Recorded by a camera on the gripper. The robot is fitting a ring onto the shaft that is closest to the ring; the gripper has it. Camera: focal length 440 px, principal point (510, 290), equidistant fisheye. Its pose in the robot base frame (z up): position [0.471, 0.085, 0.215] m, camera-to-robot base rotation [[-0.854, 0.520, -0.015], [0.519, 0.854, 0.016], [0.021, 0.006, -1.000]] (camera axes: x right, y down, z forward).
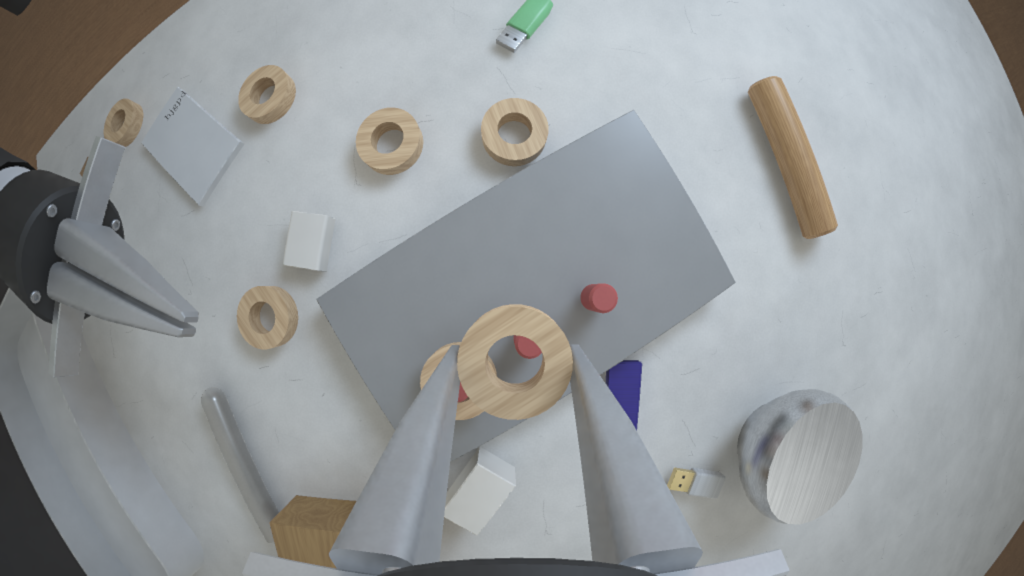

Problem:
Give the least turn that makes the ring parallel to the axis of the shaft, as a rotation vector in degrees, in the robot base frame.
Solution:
[0, -2, 0]
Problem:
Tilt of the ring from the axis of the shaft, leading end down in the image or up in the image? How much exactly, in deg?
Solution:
up, 1.4 deg
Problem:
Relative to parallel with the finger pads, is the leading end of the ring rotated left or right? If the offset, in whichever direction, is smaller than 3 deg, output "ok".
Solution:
ok
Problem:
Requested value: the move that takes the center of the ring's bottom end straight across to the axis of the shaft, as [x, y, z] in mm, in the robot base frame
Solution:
[-5.6, 4.6, 0.0]
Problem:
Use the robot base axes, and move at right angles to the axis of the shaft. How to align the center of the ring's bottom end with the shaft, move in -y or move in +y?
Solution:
+y
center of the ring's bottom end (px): (515, 357)
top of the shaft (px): (530, 344)
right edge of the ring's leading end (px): (567, 356)
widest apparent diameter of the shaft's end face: 24 px
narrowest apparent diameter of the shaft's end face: 24 px
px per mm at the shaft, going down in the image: 2.5
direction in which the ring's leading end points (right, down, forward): [0.01, -0.03, 1.00]
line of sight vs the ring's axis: 10.4 deg
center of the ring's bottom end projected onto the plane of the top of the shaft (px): (512, 341)
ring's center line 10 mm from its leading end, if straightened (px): (516, 362)
